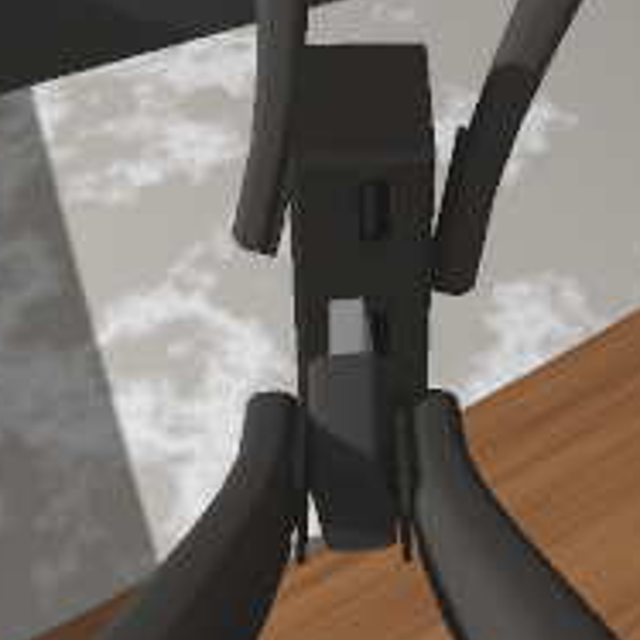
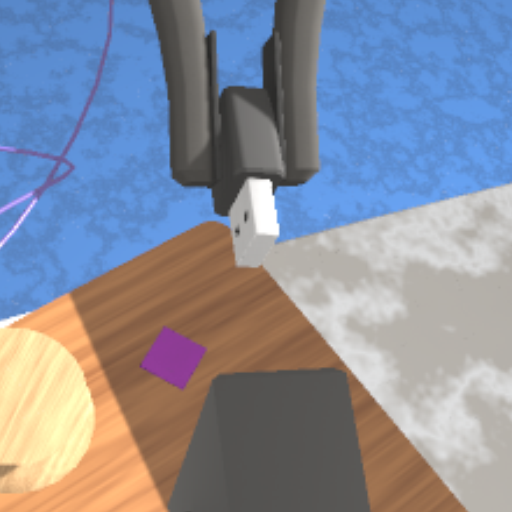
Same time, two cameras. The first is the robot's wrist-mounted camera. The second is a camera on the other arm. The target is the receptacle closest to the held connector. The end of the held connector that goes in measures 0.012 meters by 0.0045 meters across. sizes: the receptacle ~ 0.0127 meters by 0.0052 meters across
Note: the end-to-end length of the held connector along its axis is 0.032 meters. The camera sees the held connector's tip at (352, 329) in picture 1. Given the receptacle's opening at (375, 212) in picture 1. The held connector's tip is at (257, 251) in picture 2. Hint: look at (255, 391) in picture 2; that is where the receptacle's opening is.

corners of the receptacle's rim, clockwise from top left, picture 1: (358, 180), (393, 179), (392, 243), (358, 244)
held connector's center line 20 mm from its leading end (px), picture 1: (353, 440)
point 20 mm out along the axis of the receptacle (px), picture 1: (378, 304)
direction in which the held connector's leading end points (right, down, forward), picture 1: [0.00, -0.62, 0.78]
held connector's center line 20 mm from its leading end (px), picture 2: (243, 160)
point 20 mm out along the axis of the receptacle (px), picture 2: (240, 287)
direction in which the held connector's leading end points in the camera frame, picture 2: [0.13, 0.92, -0.36]
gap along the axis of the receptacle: 26.4 mm
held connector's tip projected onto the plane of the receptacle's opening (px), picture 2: (278, 387)
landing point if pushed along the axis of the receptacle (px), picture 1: (350, 205)

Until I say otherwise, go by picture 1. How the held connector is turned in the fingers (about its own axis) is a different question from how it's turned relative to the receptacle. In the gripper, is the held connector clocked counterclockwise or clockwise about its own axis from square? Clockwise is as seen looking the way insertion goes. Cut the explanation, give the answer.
counterclockwise

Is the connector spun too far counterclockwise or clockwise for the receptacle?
Counterclockwise

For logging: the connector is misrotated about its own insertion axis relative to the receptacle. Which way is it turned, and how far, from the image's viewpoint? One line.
counterclockwise 7.7 degrees
